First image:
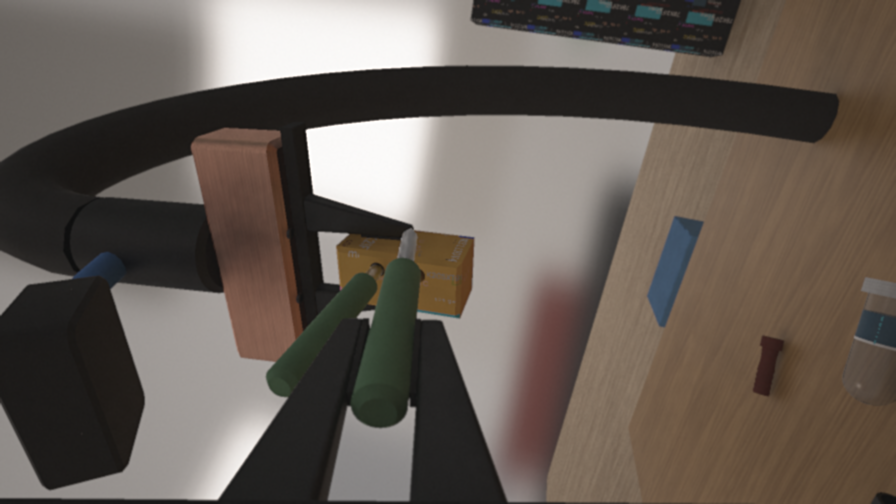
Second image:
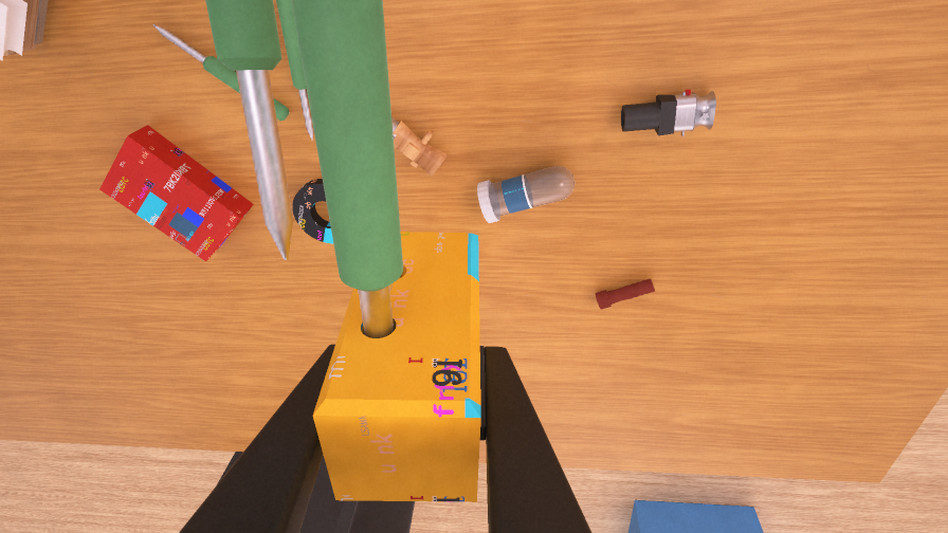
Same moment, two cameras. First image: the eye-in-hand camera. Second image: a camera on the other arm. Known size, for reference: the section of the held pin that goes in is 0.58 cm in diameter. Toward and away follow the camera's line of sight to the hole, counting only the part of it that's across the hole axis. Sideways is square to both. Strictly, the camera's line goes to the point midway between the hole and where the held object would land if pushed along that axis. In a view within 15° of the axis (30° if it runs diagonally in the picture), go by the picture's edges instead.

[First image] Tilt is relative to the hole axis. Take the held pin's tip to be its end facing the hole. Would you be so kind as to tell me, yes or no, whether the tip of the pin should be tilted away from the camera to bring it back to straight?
No

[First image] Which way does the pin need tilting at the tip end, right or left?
Right
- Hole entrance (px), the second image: (391, 270)
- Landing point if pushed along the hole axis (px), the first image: (413, 225)
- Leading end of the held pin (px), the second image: (286, 259)
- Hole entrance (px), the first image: (417, 275)
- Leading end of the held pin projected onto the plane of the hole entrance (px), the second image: (289, 272)

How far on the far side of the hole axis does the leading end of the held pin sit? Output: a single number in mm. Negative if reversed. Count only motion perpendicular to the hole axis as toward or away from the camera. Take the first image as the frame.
-18

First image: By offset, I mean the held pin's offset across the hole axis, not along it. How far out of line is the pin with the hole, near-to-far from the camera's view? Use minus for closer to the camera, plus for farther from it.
-18 mm
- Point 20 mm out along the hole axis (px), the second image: (383, 191)

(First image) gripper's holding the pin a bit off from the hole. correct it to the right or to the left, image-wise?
to the right
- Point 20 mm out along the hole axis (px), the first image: (401, 299)
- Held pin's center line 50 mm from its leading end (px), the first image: (400, 287)
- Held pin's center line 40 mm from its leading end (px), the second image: (251, 63)
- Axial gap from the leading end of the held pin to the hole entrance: 4 mm
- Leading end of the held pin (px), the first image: (411, 229)
